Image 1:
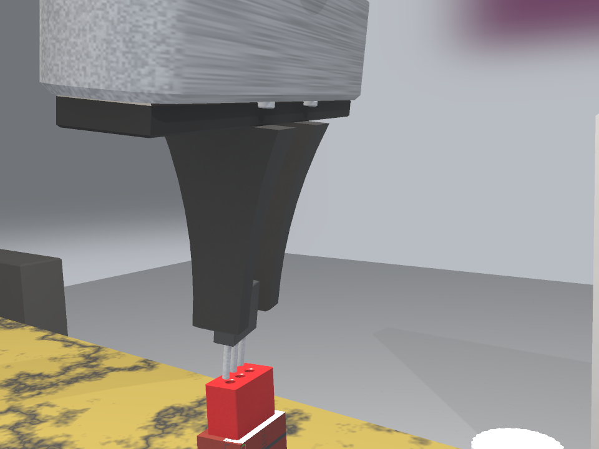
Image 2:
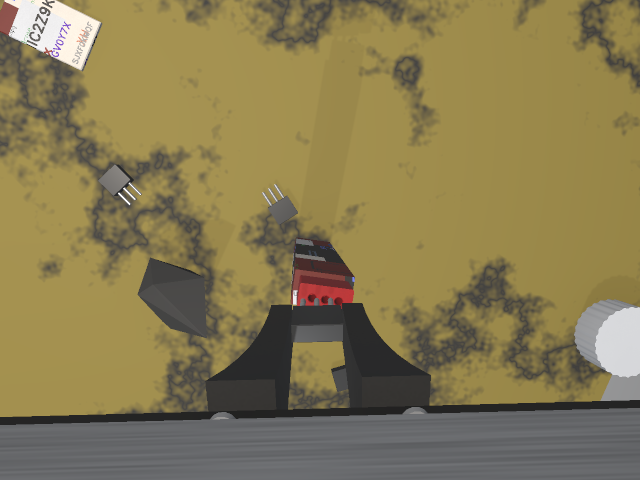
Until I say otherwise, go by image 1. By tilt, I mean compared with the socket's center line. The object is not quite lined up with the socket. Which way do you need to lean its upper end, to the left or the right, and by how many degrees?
To the left, 6°

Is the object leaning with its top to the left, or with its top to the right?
Top to the right

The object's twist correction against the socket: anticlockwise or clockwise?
The twist correction is clockwise.

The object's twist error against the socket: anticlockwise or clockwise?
The twist error is anticlockwise.

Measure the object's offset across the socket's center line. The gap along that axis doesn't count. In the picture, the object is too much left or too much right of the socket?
Too much left

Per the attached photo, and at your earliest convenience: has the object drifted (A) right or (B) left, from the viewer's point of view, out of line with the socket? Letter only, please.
B

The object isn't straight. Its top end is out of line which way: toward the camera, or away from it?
toward

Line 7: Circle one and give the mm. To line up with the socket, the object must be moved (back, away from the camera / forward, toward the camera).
Back, away from the camera, 2.8 mm
